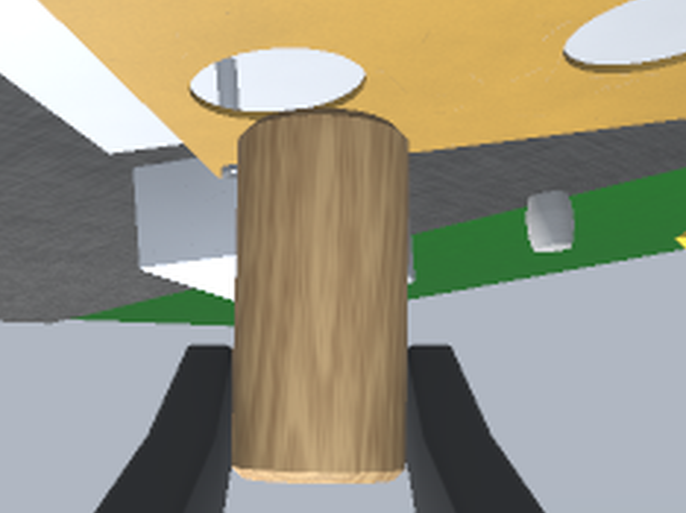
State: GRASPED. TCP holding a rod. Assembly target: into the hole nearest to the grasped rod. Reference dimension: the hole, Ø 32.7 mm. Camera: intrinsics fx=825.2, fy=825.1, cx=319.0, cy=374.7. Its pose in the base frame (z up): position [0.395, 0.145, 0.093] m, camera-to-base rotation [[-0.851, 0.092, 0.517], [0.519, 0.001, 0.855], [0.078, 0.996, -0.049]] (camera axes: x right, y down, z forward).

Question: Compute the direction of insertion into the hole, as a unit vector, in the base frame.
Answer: [0.00, 0.00, -1.00]
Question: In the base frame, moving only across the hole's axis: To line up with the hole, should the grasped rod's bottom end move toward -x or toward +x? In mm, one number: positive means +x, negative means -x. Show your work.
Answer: Move to the right ≈ -7.8 mm, along [-0.86, 0.52, 0.00]
Move further from the camera ≈ -1.1 mm, along [0.52, 0.86, 0.00]
x: -7.8 × -0.86 + -1.1 × 0.52 = 6.1 mm
=> +6.1
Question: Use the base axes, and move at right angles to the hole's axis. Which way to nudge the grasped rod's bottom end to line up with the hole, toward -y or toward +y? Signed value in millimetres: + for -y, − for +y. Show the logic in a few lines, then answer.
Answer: Move to the right ≈ -7.8 mm, along [-0.86, 0.52, 0.00]
Move further from the camera ≈ -1.1 mm, along [0.52, 0.86, 0.00]
y: -7.8 × 0.52 + -1.1 × 0.86 = -5.0 mm
=> +5.0
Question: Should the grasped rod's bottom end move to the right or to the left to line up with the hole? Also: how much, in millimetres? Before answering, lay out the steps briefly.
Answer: Leading end at (323, 135), hole at (278, 87)
Gap along the axis ≈ 9.2 mm
Pushed straight in, it lands at (319, 86)
Its miss has a component of 41.7 px to the right
Scale that way ≈ 5.37 px/mm
Offset = 41.7 / 5.37 = 7.8 mm
=> left, 7.8 mm
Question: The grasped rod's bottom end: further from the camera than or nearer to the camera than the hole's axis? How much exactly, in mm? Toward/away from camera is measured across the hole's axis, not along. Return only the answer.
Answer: further, 1.1 mm
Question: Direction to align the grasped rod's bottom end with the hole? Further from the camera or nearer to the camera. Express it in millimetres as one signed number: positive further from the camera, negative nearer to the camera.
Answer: -1.1
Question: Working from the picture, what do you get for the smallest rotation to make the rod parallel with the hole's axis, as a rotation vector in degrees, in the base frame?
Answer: [-3, -5, 0]
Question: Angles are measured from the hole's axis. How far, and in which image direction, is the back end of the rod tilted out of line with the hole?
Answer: 5° to the left
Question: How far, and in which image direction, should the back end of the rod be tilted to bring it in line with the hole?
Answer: 5° to the right
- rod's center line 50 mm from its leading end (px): (319, 403)
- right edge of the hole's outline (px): (365, 80)
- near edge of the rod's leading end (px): (323, 107)
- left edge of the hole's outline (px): (190, 94)
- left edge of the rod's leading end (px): (249, 134)
